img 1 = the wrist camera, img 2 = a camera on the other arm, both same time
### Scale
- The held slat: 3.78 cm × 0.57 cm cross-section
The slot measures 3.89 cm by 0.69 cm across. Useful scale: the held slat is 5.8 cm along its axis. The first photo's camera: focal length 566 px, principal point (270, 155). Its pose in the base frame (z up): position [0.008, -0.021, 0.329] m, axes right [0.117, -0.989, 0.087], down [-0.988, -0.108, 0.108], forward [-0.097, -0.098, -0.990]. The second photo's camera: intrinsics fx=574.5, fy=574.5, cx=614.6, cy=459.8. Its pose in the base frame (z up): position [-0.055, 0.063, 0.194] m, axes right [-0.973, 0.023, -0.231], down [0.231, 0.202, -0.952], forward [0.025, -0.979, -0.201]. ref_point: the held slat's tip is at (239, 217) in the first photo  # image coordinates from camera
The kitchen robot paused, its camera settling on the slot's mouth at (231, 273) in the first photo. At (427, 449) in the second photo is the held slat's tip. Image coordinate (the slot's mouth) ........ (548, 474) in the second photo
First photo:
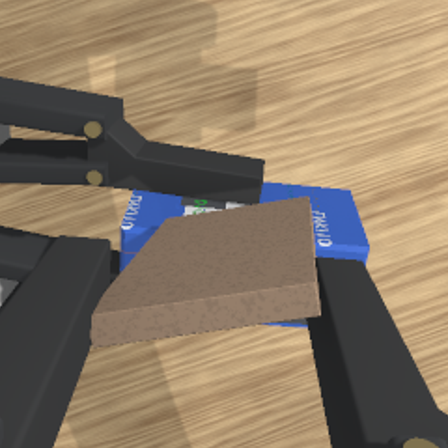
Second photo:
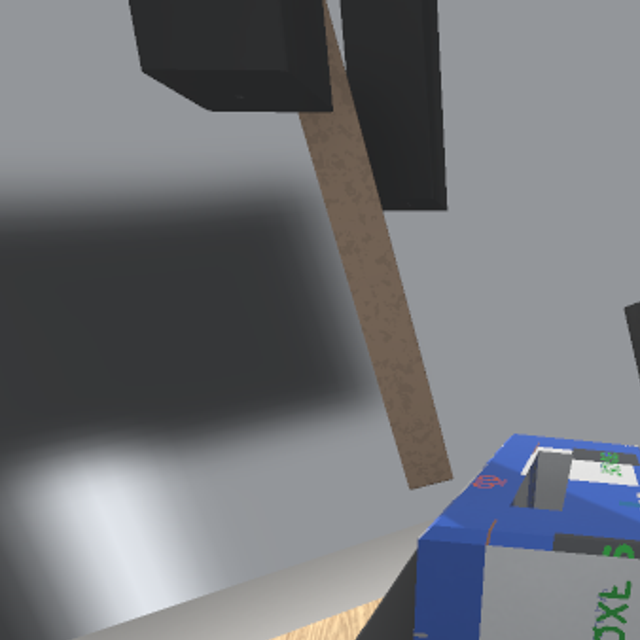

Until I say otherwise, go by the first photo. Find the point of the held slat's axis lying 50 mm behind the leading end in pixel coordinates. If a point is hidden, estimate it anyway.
(209, 296)
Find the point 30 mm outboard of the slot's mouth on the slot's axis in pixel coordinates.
(229, 353)
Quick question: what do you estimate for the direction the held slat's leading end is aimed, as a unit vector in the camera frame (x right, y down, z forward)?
[0.05, -0.16, 0.99]
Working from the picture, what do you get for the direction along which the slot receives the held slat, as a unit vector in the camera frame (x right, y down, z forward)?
[-0.04, -0.43, 0.90]
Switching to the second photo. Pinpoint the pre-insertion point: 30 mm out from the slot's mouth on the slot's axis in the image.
(564, 286)
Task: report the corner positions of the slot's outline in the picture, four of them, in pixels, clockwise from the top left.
(538, 450), (573, 454), (562, 511), (509, 506)
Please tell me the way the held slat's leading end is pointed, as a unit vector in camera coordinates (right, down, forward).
[0.15, 0.93, 0.33]
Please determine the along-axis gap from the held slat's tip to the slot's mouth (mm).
2.2 mm
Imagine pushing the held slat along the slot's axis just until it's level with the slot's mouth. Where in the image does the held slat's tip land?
(426, 462)
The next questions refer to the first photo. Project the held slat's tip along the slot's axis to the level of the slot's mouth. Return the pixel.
(239, 213)
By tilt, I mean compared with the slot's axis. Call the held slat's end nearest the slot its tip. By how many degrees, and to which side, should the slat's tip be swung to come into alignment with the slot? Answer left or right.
6 degrees, left
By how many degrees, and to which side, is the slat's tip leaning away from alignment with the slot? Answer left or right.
6 degrees, right
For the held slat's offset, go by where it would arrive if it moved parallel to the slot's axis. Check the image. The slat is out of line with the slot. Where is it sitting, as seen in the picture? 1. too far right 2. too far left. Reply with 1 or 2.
1
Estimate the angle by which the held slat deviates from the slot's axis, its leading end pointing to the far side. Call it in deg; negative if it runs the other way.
16
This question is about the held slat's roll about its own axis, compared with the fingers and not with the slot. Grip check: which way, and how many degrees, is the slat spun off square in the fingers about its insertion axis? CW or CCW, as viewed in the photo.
CCW 16°
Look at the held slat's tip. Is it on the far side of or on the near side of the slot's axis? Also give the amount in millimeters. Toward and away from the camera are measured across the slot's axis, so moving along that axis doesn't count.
Near side, 19.7 mm
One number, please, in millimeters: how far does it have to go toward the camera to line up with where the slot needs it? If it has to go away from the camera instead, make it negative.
-19.7 mm
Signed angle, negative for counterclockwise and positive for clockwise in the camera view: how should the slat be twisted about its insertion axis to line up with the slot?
17°
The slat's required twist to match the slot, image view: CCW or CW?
CW
